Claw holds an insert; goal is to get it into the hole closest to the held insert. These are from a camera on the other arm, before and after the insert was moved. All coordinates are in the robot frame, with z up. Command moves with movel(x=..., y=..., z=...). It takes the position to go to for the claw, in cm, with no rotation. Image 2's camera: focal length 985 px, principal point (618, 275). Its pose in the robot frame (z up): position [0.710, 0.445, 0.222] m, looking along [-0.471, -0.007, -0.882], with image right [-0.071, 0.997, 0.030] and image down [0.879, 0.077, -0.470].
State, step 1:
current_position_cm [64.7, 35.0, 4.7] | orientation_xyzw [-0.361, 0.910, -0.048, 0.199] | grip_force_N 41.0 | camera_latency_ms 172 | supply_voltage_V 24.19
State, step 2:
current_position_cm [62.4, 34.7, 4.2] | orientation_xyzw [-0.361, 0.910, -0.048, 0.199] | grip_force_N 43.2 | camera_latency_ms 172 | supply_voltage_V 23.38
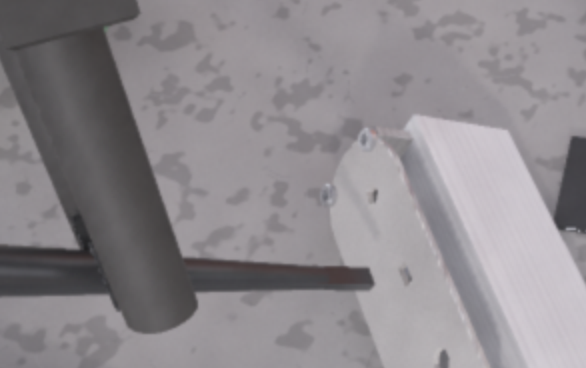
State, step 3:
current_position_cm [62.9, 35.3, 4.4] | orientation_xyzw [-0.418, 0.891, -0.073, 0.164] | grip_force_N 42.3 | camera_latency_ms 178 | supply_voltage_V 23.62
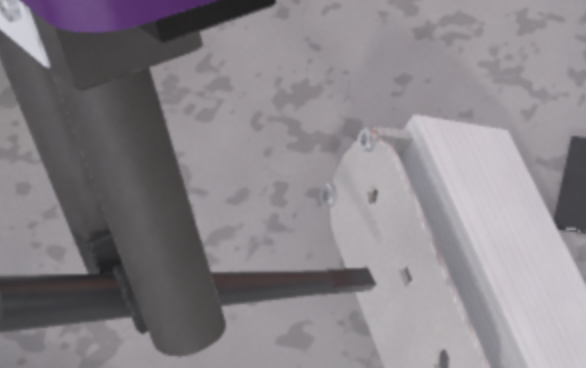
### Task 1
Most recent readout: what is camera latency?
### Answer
178 ms
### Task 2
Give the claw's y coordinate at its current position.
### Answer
35.3 cm
